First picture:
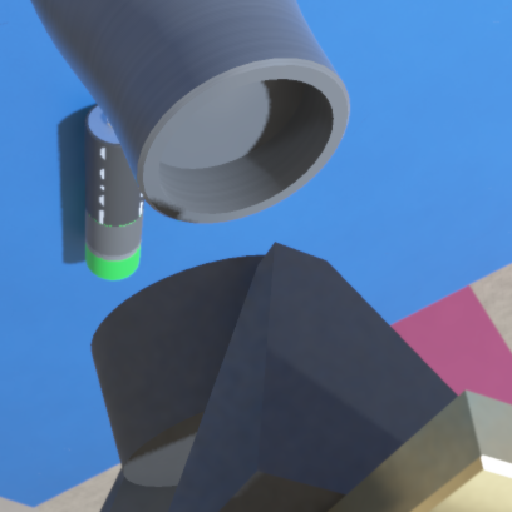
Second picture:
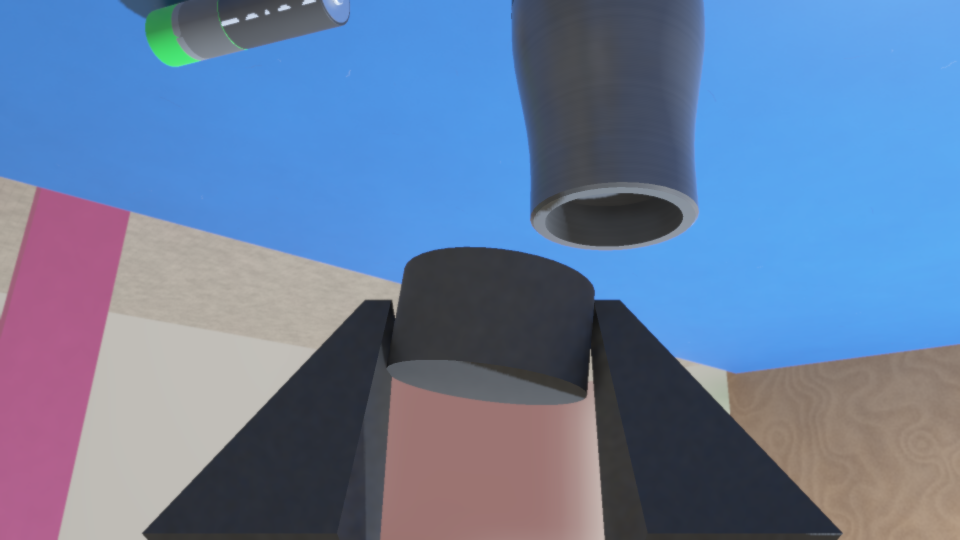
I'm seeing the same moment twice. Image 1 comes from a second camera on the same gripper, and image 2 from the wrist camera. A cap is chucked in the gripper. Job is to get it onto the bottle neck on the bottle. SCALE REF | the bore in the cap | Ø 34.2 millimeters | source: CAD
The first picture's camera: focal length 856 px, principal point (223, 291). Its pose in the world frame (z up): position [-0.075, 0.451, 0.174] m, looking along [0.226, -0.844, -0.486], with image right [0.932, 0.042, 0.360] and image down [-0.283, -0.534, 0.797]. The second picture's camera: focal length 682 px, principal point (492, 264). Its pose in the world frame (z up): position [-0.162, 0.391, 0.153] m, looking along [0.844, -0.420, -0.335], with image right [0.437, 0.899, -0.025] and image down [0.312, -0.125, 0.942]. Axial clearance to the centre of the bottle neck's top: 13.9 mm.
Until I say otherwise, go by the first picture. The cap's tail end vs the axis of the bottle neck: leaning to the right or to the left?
left
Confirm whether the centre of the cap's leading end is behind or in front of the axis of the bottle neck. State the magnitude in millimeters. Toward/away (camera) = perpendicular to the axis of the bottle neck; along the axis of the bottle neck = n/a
16 mm behind
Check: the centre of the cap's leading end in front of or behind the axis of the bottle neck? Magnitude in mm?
16 mm behind
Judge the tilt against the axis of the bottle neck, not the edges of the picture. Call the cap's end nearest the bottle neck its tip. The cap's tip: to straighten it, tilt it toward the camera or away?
Away, by 3°.
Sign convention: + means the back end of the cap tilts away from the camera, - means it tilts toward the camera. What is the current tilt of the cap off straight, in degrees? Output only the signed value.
+3
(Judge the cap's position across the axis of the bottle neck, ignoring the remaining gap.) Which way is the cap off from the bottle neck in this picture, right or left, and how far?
Left, 16 mm
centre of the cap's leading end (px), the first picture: (207, 319)
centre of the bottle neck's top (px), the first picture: (247, 151)
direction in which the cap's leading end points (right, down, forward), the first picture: [-0.30, -0.85, 0.43]
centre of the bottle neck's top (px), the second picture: (612, 222)
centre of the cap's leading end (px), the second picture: (499, 283)
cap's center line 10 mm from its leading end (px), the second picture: (492, 333)
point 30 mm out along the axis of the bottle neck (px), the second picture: (618, 370)
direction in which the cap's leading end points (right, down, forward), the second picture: [0.12, -0.93, 0.35]
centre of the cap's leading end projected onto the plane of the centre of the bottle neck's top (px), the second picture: (500, 217)
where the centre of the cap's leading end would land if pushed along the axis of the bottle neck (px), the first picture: (177, 250)
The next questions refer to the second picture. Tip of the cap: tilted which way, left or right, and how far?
5° to the right
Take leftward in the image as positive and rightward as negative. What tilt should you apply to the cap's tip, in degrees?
5°
